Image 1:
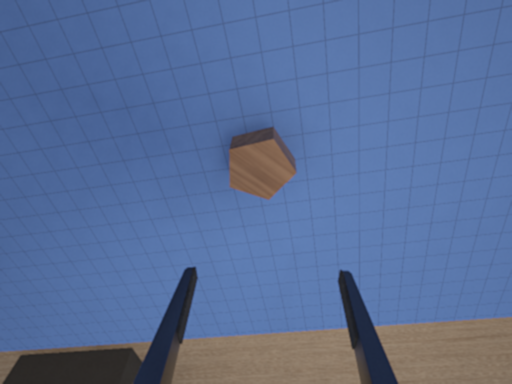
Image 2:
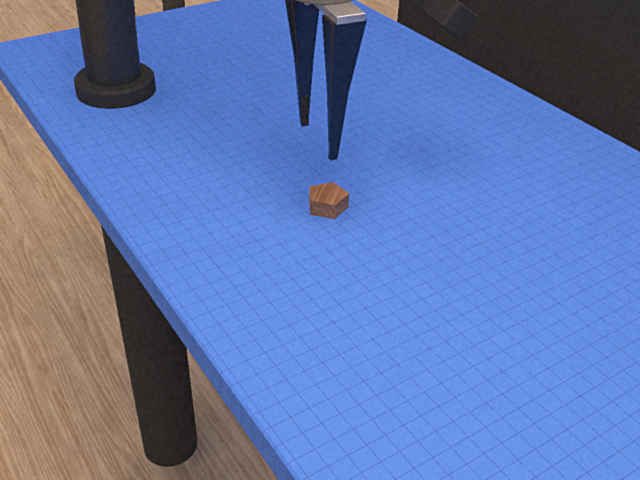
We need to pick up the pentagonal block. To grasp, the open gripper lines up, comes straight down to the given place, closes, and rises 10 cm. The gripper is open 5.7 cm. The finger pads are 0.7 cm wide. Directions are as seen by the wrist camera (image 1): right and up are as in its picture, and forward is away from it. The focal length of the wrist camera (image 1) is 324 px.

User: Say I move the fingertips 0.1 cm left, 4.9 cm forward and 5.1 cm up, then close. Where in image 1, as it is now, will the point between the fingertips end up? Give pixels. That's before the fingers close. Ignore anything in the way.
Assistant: (262, 159)

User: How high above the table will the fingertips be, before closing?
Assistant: 0.5 cm

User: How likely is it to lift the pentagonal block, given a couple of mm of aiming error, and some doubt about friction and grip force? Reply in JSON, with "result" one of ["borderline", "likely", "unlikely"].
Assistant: {"result": "likely"}
